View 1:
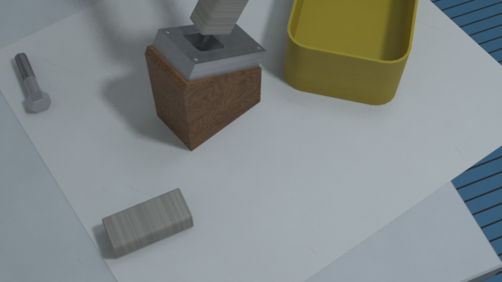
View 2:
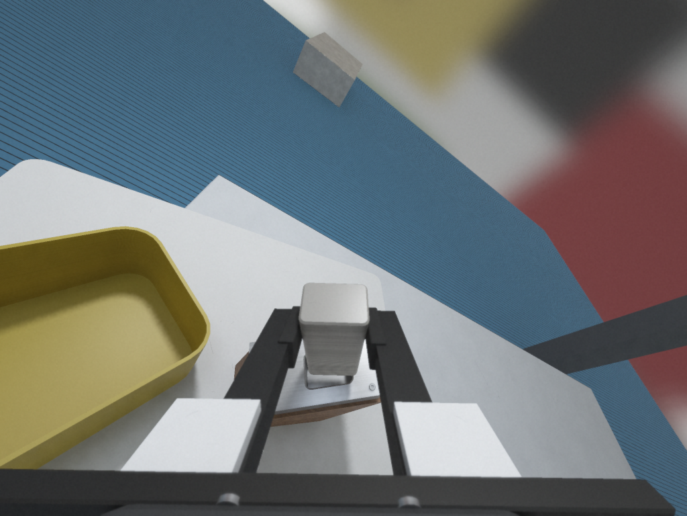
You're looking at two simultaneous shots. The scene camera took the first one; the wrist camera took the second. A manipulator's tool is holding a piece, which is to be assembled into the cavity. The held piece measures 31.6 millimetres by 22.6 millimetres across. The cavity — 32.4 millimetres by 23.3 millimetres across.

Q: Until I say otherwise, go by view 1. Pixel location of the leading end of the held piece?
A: (209, 26)
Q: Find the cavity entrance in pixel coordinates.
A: (204, 40)
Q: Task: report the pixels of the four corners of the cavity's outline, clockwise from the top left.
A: (182, 34), (208, 30), (226, 46), (199, 51)
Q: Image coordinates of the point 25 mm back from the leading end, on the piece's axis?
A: (222, 2)
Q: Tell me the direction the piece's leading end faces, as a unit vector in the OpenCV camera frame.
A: [-0.44, 0.65, 0.61]
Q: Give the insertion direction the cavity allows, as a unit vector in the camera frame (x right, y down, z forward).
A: [-0.40, 0.73, 0.56]
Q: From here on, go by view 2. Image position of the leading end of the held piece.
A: (333, 358)
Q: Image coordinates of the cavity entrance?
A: (328, 367)
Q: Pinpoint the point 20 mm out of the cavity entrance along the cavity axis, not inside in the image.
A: (327, 360)
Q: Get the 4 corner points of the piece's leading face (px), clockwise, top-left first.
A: (312, 342), (355, 343), (355, 374), (309, 373)
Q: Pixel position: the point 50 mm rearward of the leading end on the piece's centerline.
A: (334, 322)
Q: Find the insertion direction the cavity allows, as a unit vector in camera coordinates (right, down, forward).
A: [-0.03, 0.58, 0.82]
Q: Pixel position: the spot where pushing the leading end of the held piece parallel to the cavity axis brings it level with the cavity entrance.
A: (333, 364)
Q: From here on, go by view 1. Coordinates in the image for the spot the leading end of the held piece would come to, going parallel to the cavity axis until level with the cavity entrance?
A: (202, 42)
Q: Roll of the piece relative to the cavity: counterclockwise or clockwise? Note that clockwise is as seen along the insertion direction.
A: Clockwise
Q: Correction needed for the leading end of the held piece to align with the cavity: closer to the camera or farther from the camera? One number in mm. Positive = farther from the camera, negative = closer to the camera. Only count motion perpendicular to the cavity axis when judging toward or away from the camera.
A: 4.5
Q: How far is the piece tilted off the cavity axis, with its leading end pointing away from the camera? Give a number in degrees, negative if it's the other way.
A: 5
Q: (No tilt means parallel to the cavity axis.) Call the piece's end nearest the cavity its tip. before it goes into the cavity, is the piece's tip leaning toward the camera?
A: no
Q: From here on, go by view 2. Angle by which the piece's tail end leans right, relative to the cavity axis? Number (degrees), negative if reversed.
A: 1
